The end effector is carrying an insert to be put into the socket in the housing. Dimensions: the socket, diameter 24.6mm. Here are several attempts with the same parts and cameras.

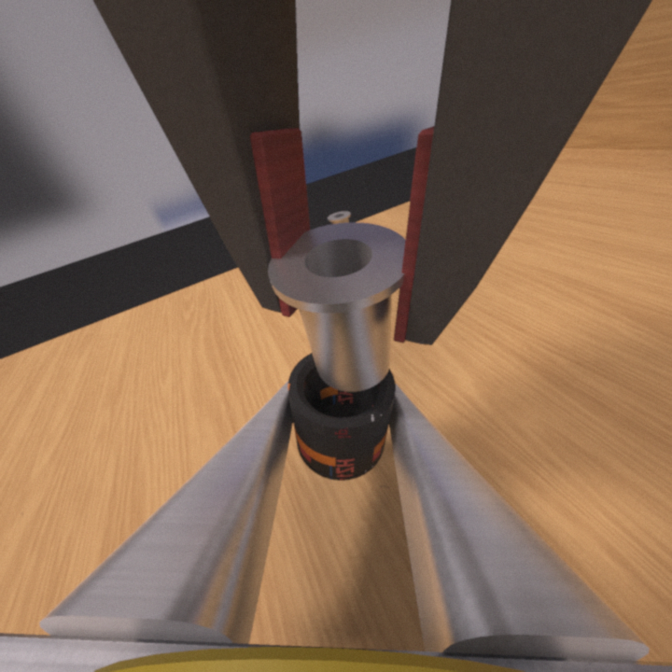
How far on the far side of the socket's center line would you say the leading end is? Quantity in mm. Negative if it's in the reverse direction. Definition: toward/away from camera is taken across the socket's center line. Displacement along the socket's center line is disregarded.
-2.7
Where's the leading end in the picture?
(353, 359)
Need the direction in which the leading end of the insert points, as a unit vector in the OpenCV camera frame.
[0.13, 0.67, 0.73]

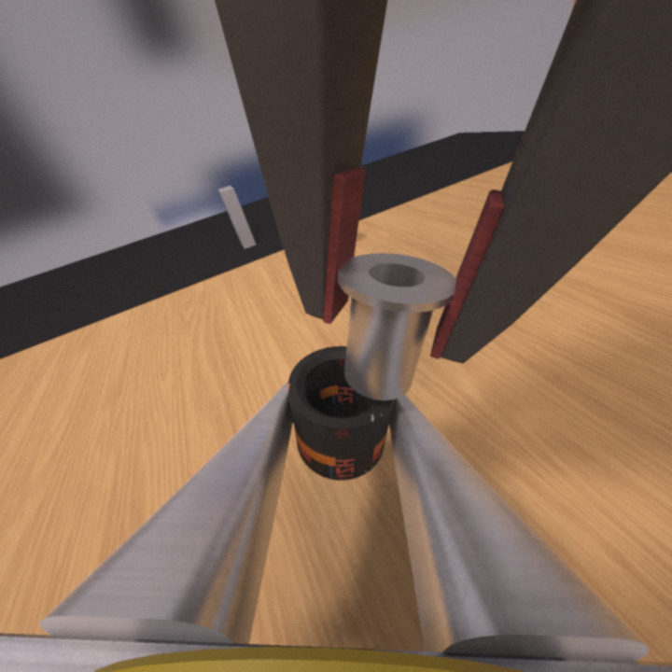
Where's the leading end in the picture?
(378, 374)
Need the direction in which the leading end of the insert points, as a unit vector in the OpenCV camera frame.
[-0.05, 0.80, 0.59]
